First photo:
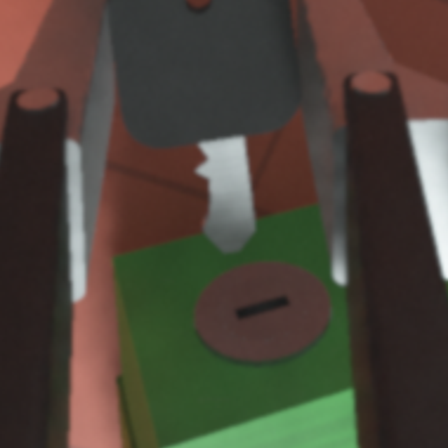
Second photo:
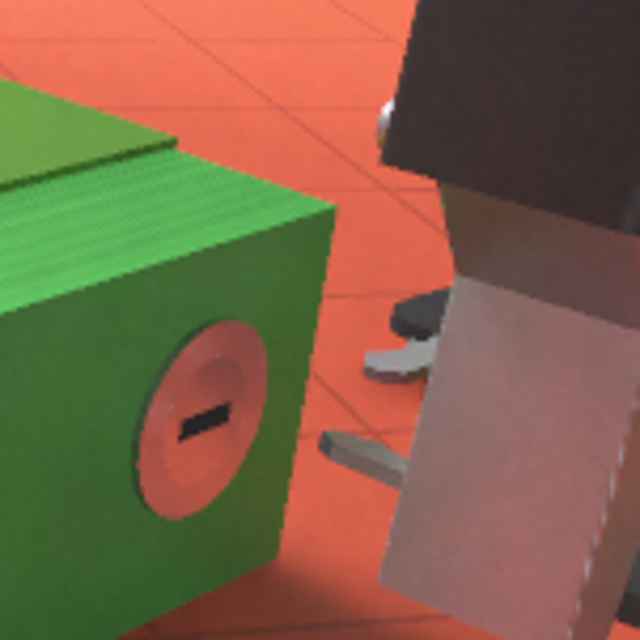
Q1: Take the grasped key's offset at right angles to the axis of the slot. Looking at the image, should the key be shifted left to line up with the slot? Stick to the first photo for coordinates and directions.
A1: No
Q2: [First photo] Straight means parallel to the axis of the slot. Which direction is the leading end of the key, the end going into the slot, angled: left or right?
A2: right
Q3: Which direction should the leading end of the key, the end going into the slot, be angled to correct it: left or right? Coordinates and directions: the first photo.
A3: left
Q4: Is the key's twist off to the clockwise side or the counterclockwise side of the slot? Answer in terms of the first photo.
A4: clockwise
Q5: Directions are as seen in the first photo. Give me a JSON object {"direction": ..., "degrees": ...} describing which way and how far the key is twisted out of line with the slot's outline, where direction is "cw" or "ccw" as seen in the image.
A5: {"direction": "cw", "degrees": 13.4}
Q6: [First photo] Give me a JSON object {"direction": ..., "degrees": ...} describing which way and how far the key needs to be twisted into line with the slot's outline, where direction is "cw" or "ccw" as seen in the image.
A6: {"direction": "ccw", "degrees": 13.4}
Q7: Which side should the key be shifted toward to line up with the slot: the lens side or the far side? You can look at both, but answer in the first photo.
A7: the far side
